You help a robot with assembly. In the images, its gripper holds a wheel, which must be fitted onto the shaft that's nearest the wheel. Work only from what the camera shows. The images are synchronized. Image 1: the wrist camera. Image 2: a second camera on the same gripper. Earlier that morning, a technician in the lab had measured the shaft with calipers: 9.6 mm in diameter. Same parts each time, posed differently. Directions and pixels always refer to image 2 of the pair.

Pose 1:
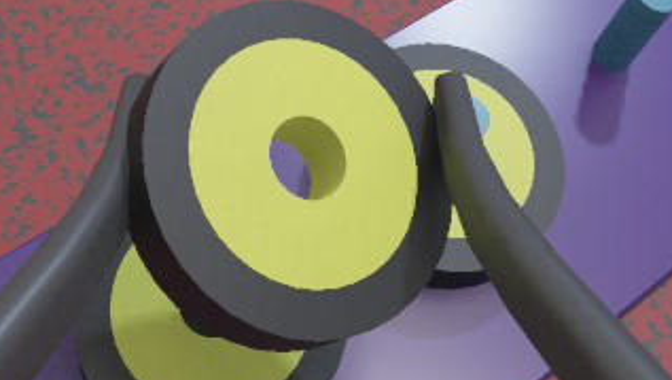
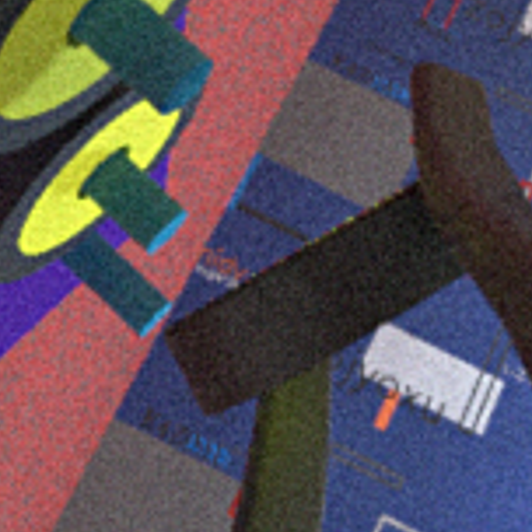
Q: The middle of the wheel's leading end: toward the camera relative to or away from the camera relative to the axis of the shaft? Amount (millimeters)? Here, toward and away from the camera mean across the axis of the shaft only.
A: 10 mm away
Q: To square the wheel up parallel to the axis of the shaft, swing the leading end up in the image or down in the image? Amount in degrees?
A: 18 deg down
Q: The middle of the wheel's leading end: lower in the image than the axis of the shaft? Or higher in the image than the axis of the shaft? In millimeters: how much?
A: 1 mm lower
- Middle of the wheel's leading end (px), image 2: (329, 231)
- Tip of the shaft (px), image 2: (187, 88)

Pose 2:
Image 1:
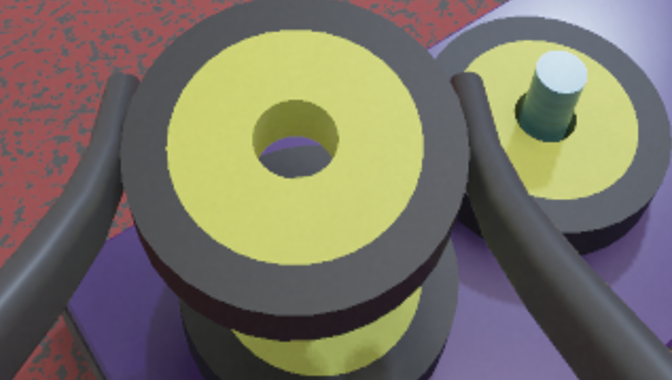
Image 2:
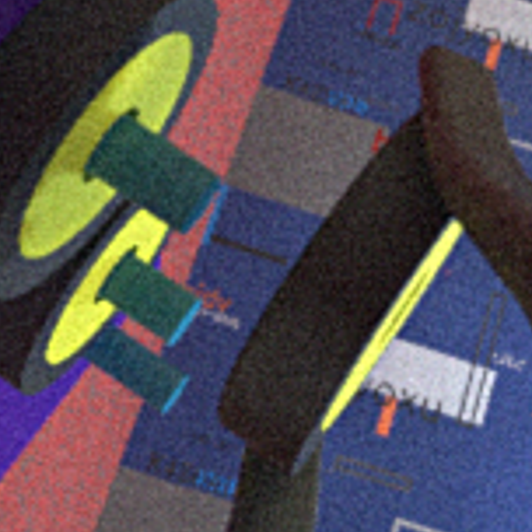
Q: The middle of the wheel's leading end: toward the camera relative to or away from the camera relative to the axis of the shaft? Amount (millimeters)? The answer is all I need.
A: 3 mm toward
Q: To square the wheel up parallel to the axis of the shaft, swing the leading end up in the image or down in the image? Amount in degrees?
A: 1 deg down
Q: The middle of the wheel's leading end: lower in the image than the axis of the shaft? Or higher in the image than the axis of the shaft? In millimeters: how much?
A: 4 mm higher
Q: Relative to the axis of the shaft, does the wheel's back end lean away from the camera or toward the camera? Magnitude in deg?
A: 4 deg toward
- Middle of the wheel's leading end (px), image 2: (330, 257)
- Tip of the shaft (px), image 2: (201, 206)
